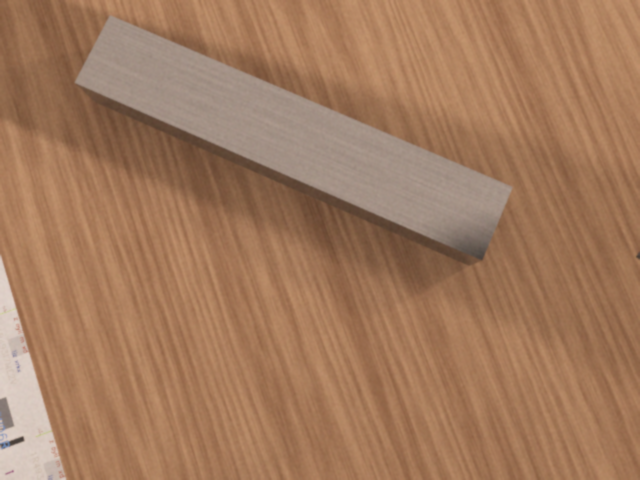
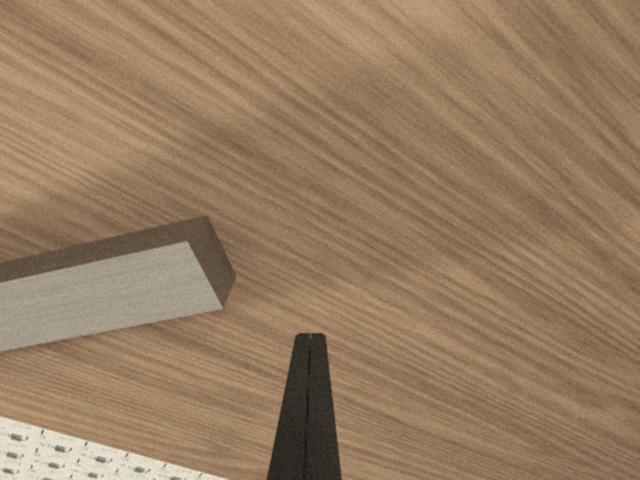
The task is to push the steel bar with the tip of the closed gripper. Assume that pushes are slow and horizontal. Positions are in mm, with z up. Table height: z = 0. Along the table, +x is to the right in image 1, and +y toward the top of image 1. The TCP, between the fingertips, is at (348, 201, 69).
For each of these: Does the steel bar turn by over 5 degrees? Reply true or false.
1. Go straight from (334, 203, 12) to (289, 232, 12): false
